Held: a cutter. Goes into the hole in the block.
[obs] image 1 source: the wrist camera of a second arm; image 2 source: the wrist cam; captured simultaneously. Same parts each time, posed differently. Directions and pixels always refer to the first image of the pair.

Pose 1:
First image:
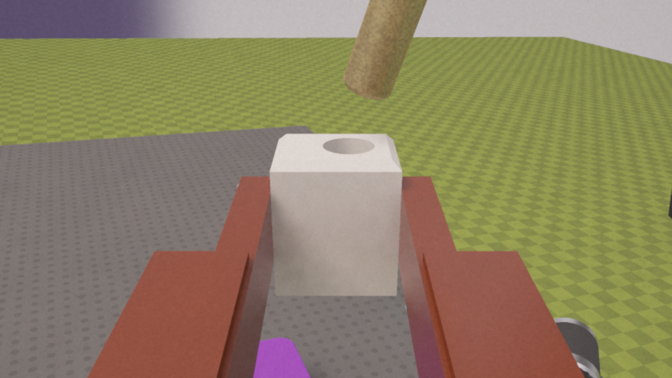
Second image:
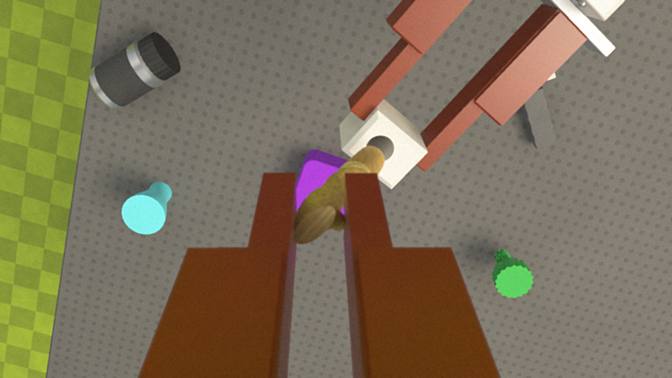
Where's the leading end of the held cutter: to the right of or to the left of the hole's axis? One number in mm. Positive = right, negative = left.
4.1

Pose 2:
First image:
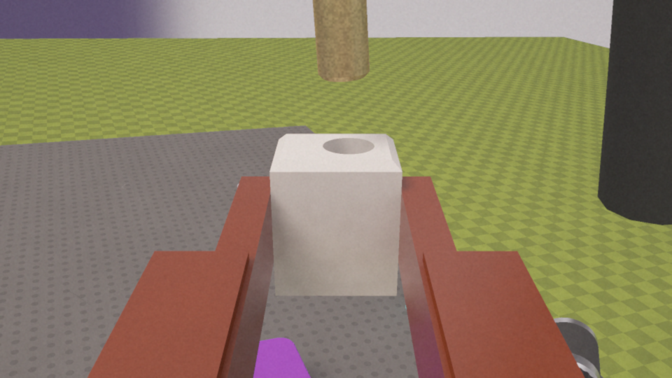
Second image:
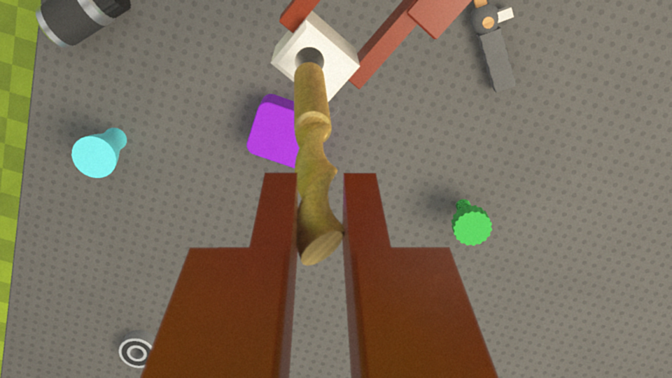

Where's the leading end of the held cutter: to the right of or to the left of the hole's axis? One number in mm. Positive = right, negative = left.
-1.2

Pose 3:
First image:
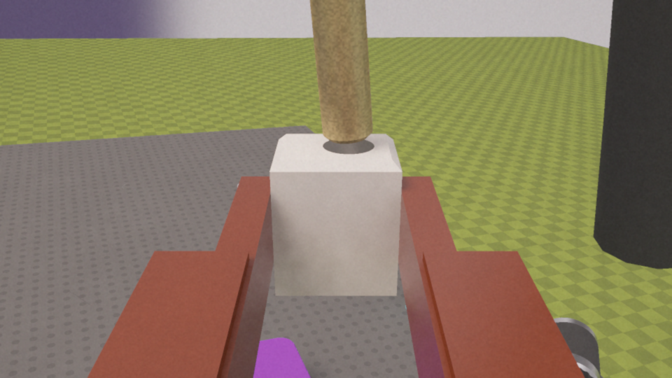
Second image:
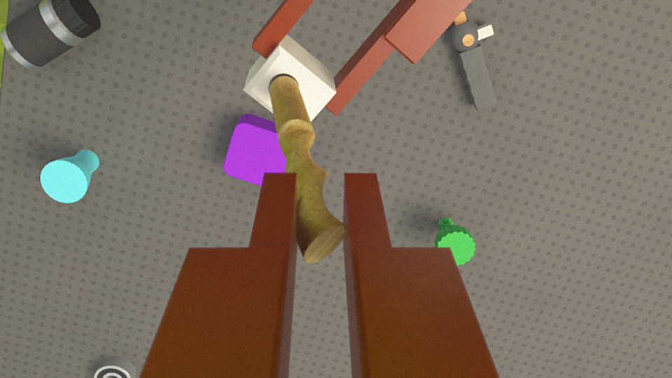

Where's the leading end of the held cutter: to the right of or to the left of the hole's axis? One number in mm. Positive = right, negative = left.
-0.1

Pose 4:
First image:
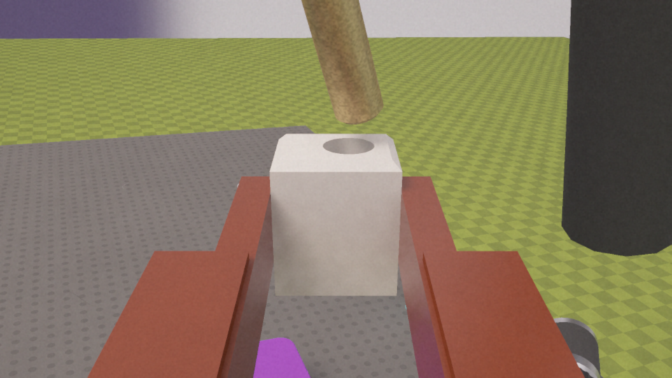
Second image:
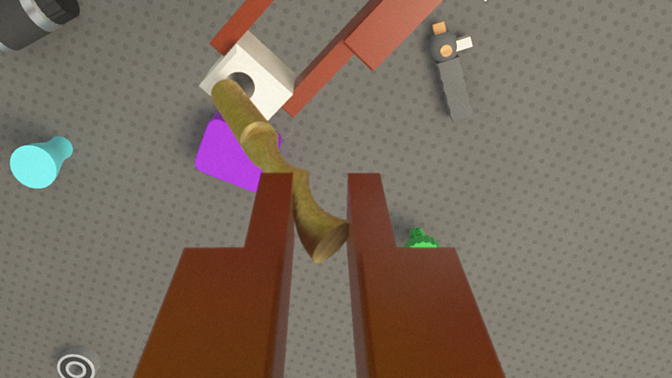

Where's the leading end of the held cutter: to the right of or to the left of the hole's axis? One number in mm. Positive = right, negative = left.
3.0
